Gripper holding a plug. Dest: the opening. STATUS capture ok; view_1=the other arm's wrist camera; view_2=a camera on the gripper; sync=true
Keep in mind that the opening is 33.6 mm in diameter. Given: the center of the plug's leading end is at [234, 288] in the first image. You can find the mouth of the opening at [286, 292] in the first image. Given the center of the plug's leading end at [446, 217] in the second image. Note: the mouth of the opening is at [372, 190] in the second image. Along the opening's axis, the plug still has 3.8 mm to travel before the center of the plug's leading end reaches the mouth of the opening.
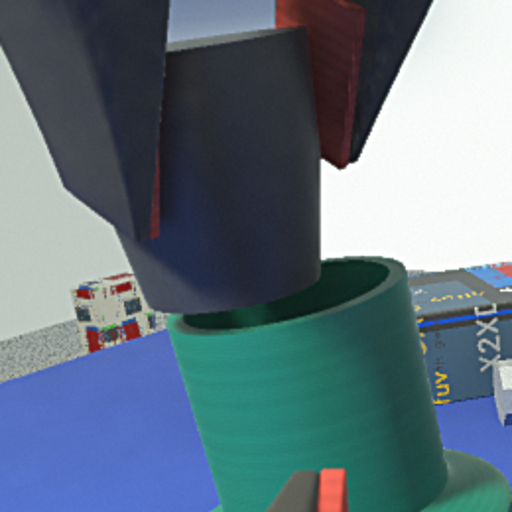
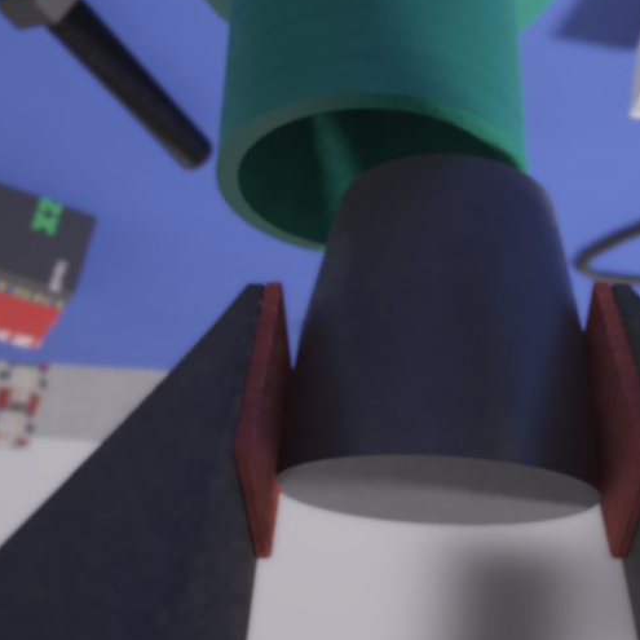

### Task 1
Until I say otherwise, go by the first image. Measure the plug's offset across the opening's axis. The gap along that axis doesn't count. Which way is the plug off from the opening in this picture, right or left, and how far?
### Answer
Left, 7.6 mm
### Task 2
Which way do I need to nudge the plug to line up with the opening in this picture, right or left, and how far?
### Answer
Right, 7.6 mm
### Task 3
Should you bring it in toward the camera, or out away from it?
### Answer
Out away from it
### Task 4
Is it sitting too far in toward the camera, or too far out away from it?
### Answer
Too far in toward the camera
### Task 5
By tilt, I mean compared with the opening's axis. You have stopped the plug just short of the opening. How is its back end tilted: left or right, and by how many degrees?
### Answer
Right, 4°
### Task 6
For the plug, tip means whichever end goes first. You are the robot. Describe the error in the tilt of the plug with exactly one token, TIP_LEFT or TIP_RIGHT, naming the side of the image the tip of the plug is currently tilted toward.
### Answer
TIP_LEFT
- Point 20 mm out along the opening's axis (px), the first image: [253, 164]
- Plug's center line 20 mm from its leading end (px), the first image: [206, 153]
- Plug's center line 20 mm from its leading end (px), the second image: [440, 368]
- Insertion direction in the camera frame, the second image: [0.00, -0.93, 0.36]
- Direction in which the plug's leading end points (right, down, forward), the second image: [0.06, -0.92, 0.40]
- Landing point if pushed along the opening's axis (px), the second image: [445, 191]
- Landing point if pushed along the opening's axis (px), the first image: [240, 312]
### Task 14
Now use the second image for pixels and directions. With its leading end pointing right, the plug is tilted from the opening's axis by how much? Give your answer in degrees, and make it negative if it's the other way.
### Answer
3
